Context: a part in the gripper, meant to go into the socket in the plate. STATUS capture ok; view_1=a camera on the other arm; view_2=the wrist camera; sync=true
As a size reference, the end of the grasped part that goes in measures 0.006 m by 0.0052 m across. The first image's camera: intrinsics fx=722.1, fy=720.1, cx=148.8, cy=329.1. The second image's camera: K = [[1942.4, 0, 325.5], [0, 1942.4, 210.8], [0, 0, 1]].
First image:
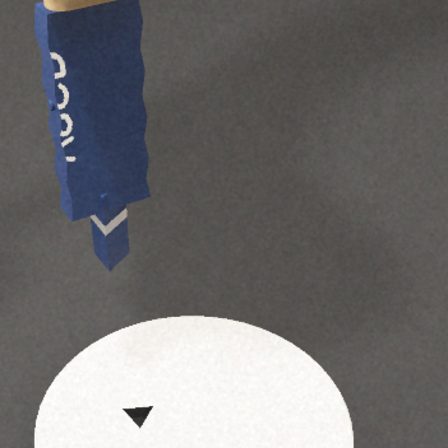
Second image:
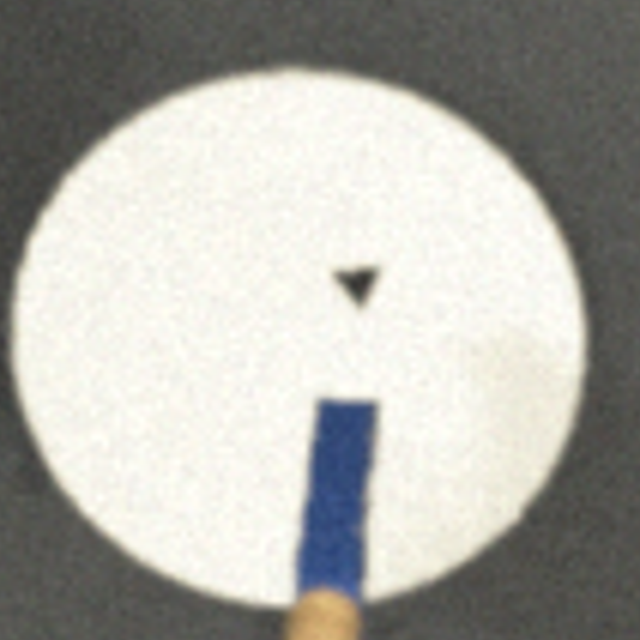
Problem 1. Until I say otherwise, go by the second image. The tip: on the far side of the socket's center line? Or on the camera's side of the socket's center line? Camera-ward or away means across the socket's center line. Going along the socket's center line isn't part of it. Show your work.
The second image: tip at (348, 414), socket at (357, 283)
The first image: tip at (111, 259), socket at (138, 414)
Let g be the gap along the axis, d the offset away from the second image's camera, and s the offset to the right in the second image
s ≈ 0.2 mm
In the second image it looks 12.0 mm out along the axis: 0.35 g + 0.94 d = 12.0
In the first image it looks 26.2 mm out along the axis: 0.64 g + 0.25 d + 0.72 s = 26.2
Solving: g = 41.8 mm, d = -2.8 mm
=> camera's side
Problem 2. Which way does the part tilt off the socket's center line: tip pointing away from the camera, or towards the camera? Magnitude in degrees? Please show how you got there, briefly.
Tip at (348, 414)
30 mm back along its center line: (332, 574)
If it were straight, that would be at (334, 574)
The difference has a component of 0.5 px away from the camera
At about 11.59 px/mm, that's 0.5 / 11.59 = 0.0 mm
Its tail end leans asin(0.0 / 30) = 0° that way
=> 0°
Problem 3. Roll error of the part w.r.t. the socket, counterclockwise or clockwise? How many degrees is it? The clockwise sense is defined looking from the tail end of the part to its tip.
clockwise, 8°
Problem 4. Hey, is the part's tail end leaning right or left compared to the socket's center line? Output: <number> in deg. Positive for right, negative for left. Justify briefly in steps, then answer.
Tip at (348, 414)
30 mm back along its center line: (332, 574)
If it were straight, that would be at (334, 574)
The difference has a component of 2.2 px left
At about 13.01 px/mm, that's 2.2 / 13.01 = 0.2 mm
Its tail end leans asin(0.2 / 30) = 0° that way
=> 0
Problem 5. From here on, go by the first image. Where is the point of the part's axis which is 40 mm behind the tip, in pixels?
(88, 17)
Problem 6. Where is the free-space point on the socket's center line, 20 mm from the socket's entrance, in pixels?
(133, 346)
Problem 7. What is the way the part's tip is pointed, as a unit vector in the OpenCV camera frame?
[0.04, 0.72, 0.69]
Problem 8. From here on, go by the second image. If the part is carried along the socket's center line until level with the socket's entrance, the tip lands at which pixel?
(361, 261)
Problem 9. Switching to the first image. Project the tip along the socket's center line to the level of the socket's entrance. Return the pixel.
(126, 418)
